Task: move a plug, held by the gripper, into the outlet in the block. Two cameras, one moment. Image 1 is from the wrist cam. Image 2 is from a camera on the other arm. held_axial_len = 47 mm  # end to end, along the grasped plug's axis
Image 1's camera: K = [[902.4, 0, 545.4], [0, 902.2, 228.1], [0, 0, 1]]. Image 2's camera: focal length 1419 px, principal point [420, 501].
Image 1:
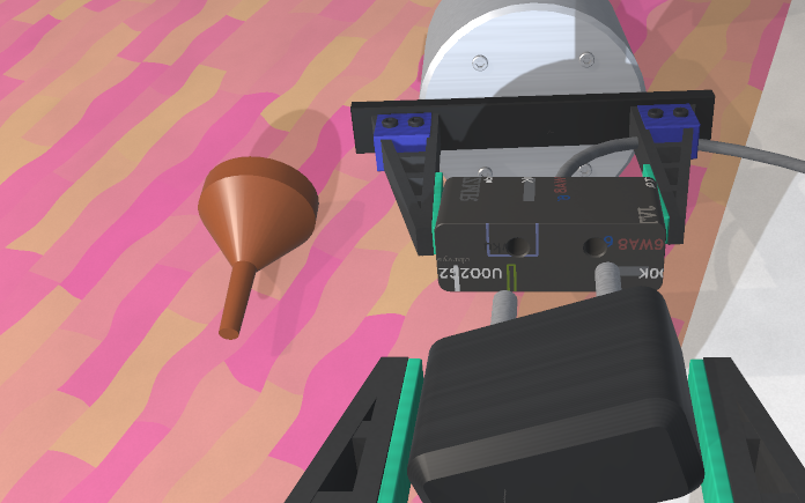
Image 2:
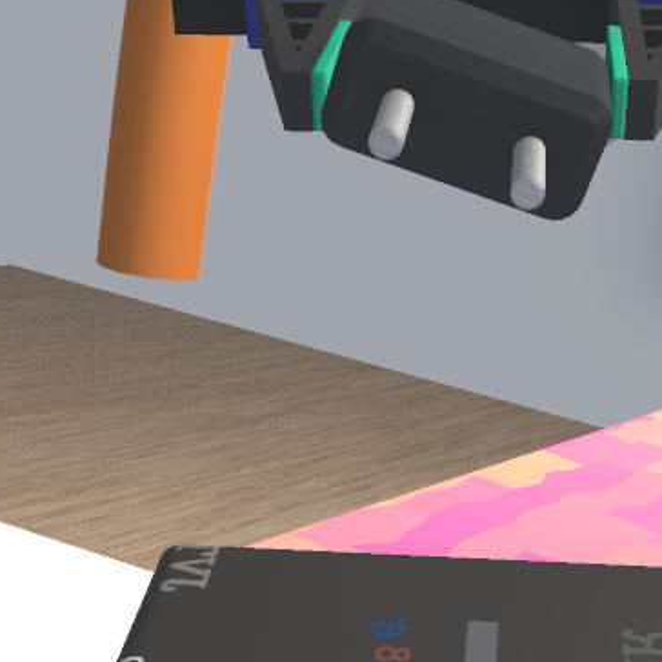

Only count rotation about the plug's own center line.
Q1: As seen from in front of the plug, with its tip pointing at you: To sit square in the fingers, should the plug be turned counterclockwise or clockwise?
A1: counterclockwise
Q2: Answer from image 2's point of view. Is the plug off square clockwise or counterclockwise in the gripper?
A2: clockwise
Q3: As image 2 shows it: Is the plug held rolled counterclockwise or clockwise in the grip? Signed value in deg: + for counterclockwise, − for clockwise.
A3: -18
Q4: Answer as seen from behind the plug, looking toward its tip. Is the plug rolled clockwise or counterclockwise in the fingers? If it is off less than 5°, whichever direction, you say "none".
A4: counterclockwise
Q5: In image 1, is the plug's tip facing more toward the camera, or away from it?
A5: away
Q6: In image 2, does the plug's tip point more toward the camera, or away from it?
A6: toward
